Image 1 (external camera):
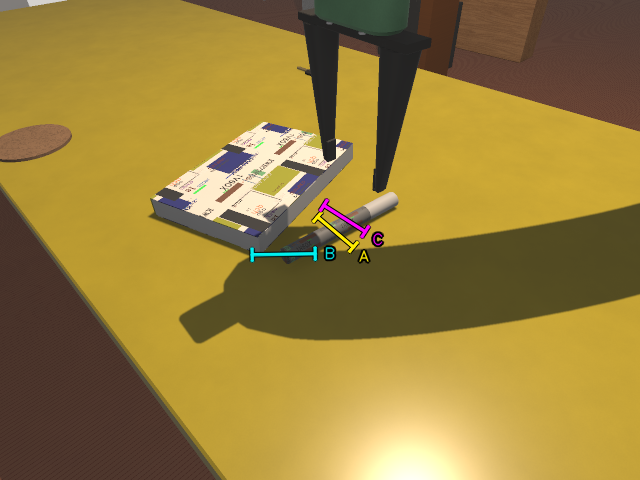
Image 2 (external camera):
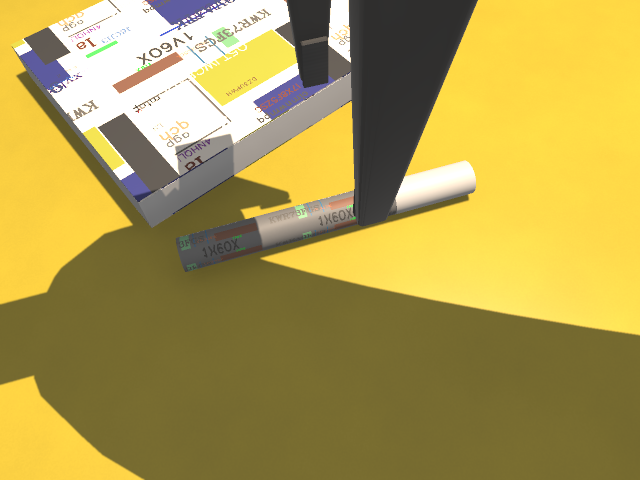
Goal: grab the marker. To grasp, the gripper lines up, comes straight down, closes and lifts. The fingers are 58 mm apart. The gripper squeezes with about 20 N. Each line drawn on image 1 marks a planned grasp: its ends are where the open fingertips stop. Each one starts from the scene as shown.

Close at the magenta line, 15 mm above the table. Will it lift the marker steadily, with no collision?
No.

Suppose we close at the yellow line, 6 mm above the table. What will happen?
It's held firmly, and lifts cleanly.
